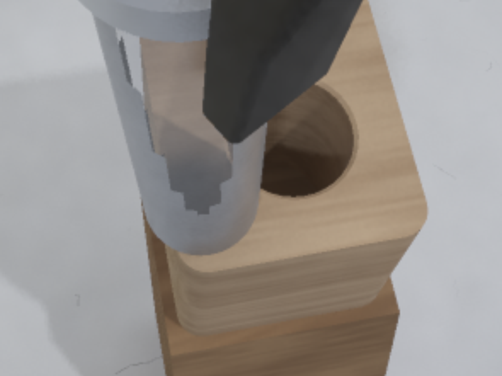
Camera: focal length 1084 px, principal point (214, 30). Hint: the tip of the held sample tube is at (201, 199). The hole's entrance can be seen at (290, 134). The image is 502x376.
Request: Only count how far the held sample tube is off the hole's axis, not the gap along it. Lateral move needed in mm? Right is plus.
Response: 15 mm
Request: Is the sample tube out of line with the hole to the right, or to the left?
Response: left
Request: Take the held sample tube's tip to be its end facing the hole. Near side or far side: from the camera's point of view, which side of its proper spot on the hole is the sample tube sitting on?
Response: Near side
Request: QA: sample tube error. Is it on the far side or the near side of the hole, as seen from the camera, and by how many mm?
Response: Near side, 16 mm
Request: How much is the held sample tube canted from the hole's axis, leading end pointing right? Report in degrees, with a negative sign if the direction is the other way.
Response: 1.6
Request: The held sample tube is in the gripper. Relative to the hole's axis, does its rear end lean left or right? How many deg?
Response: Left, 1.6°
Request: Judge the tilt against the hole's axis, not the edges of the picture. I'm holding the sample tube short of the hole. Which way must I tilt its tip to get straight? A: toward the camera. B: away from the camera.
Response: A
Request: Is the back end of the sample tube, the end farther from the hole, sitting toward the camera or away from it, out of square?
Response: Toward the camera
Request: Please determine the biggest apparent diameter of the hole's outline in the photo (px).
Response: 128 px
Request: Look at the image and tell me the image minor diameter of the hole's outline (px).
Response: 117 px
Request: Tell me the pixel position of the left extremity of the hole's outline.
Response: (228, 124)
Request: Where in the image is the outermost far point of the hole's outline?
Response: (298, 77)
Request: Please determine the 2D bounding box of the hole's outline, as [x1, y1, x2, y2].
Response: [227, 76, 354, 195]
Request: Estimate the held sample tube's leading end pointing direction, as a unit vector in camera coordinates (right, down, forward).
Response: [0.01, 0.41, 0.91]
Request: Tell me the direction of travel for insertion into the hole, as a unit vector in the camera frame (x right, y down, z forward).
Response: [-0.03, 0.46, 0.89]
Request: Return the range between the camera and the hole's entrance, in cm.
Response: 21.4 cm
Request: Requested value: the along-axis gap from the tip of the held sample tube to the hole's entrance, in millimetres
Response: 1 mm
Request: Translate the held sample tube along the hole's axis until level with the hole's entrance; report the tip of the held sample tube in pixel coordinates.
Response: (201, 200)
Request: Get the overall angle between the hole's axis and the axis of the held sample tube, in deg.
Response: 4.0°
